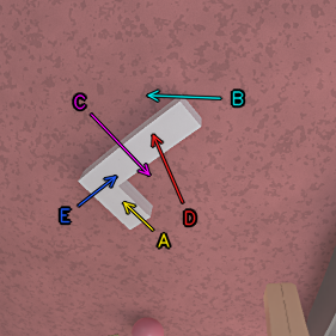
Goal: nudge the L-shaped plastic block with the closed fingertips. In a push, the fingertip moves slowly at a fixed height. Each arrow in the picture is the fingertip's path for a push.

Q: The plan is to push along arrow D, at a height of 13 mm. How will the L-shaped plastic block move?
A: It slides, and turns counterclockwise by about 20° (seen from above).
